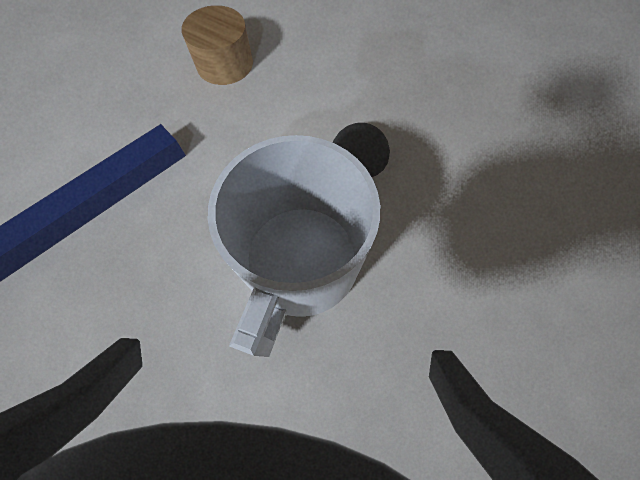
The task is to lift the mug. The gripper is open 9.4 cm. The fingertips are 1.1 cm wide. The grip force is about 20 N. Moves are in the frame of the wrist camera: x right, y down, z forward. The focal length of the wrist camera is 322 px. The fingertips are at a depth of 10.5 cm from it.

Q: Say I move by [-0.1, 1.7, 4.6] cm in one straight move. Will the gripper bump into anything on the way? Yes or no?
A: No
